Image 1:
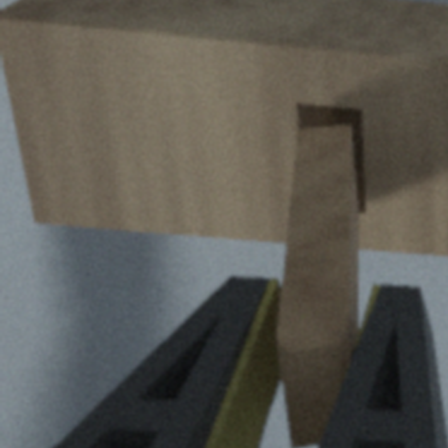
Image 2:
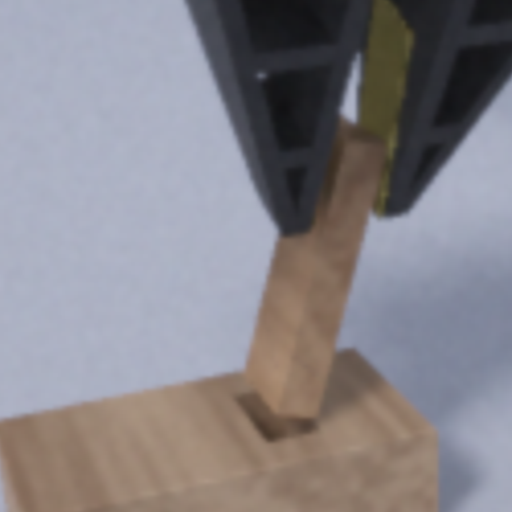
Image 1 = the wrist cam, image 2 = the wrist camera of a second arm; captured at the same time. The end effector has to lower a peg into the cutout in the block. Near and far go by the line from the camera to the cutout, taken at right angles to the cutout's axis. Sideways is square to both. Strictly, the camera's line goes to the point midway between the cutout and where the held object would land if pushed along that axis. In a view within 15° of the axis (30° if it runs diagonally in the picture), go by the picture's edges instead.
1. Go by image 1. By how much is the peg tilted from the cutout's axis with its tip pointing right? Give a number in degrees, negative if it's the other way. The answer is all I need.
-15
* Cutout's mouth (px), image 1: (332, 159)
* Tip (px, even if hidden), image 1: (329, 170)
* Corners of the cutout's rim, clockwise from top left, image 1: (296, 103), (361, 109), (366, 213), (303, 208)
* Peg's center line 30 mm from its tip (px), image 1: (320, 356)
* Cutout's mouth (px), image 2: (275, 413)
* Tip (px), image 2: (277, 400)
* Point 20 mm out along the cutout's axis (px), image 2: (264, 260)
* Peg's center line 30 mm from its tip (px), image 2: (337, 164)
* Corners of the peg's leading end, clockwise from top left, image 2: (249, 382), (276, 384), (307, 420), (278, 418)
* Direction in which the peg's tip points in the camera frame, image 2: [-0.23, 0.93, 0.27]
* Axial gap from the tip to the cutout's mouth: 1.8 mm
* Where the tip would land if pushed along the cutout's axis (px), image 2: (278, 413)
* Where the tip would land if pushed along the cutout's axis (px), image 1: (334, 162)
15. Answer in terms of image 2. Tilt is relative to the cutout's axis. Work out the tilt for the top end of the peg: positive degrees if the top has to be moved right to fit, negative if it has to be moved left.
-17°
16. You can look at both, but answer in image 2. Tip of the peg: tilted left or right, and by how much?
Left by 17°
